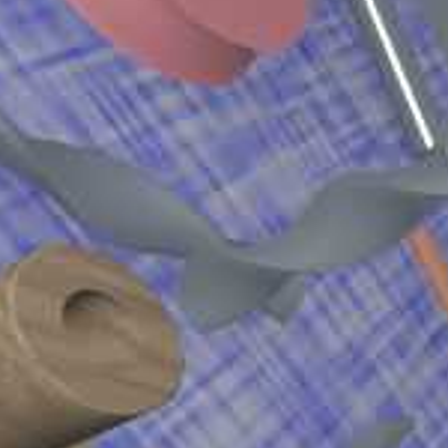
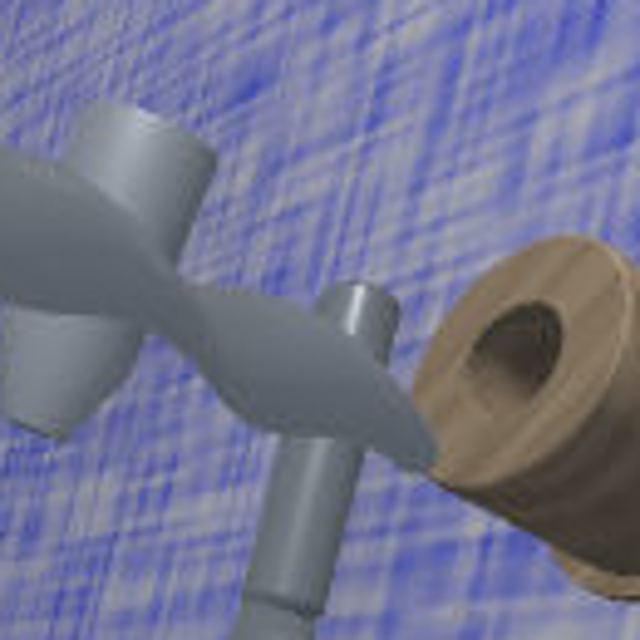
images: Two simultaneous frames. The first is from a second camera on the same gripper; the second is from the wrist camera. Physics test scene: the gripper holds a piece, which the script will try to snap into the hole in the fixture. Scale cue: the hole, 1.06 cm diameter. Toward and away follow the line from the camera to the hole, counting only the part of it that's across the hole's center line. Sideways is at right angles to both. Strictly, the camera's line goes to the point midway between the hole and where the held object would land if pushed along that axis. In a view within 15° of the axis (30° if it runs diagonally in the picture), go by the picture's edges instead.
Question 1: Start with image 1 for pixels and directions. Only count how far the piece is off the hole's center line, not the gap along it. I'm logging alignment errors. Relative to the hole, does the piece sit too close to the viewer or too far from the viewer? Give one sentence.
It sits too far from the viewer.
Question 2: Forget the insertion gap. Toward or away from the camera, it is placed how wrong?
Too far away from the camera
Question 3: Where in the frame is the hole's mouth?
(105, 330)
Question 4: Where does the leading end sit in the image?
(193, 298)
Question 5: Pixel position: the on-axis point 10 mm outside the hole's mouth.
(153, 305)
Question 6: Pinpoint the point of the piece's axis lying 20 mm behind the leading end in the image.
(297, 246)
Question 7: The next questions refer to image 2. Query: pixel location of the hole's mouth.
(508, 362)
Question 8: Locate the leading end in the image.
(408, 438)
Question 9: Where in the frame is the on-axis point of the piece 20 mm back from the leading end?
(230, 342)
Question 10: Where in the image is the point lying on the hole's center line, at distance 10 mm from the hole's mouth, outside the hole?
(428, 314)
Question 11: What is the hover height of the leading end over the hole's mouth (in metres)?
0.0070
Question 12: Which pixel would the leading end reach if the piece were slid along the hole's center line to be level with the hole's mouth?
(464, 468)
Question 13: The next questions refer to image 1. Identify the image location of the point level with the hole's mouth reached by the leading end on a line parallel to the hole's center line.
(160, 315)
